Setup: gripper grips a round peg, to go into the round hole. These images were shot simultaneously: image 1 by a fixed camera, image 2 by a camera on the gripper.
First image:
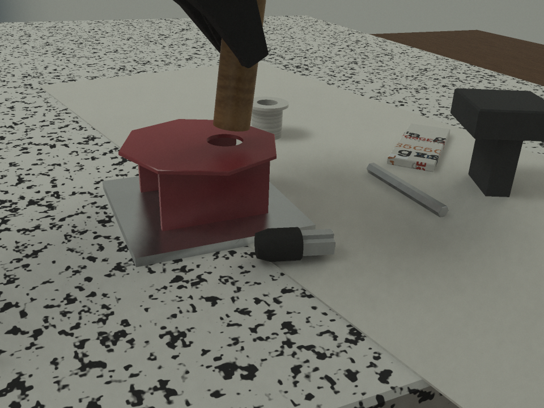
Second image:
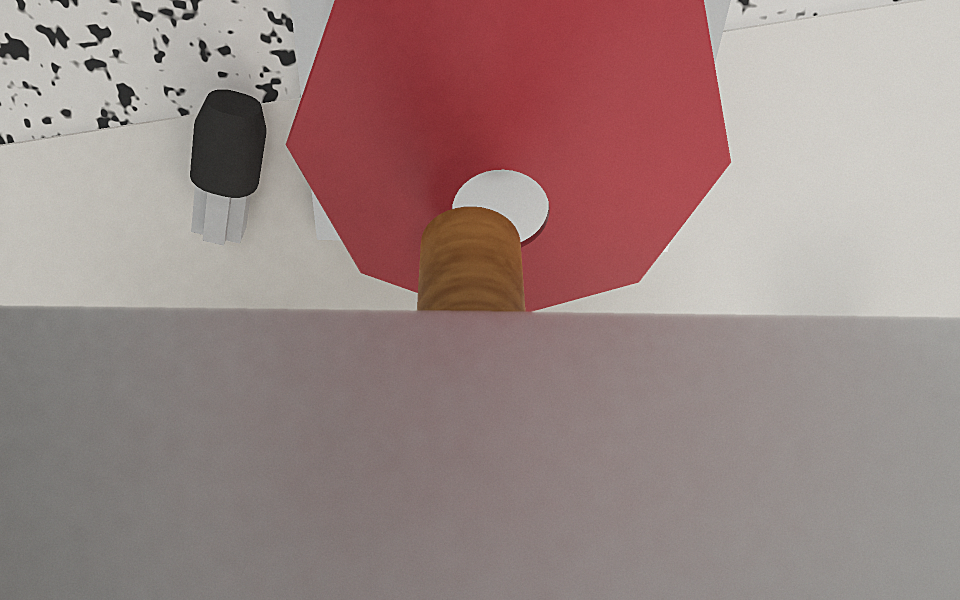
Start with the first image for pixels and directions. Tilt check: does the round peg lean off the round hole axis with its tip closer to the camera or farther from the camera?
closer

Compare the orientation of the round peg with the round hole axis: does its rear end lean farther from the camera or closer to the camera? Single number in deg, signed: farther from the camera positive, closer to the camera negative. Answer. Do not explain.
3

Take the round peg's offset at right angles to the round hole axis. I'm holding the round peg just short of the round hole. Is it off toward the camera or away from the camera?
It's off toward the camera.

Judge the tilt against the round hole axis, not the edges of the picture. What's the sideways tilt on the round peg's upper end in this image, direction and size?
Right, 6°

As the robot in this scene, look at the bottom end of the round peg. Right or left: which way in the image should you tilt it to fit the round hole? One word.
right
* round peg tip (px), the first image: [231, 126]
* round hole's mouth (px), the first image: [224, 140]
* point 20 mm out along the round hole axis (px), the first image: [224, 102]
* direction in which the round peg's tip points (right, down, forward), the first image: [-0.14, 0.92, 0.38]
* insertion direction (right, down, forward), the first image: [-0.04, 0.90, 0.44]
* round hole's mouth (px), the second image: [500, 212]
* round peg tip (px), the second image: [470, 245]
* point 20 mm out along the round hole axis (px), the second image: [503, 275]
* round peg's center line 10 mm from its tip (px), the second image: [470, 283]
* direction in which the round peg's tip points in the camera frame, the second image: [-0.01, -0.73, 0.68]
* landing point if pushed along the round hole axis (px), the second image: [471, 217]
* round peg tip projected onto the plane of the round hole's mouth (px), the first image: [231, 143]
